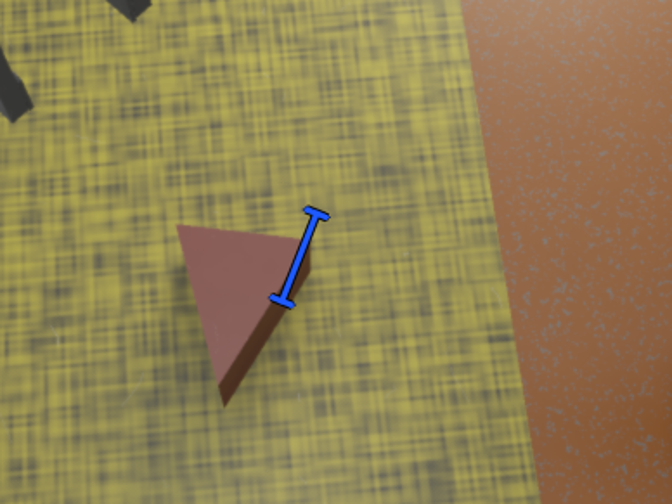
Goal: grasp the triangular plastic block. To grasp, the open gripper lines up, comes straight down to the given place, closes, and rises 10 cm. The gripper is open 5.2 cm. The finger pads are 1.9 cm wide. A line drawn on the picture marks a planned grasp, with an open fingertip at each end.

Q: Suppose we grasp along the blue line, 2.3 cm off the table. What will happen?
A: A finger hits the triangular plastic block on the way in.
